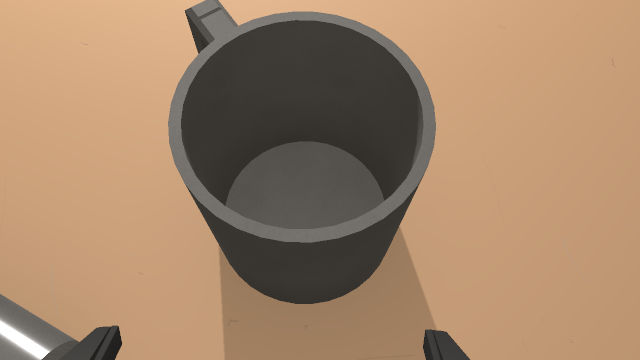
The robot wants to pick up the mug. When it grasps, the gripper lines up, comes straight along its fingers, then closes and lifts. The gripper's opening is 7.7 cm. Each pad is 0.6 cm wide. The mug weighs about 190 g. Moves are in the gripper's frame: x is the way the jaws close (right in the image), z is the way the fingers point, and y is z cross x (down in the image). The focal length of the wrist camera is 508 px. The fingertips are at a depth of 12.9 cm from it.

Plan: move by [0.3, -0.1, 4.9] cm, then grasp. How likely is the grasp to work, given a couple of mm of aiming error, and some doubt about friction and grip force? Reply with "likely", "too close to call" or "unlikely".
too close to call

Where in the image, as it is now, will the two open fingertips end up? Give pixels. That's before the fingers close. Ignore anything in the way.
[180, 230] and [406, 233]

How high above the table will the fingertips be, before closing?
3.9 cm
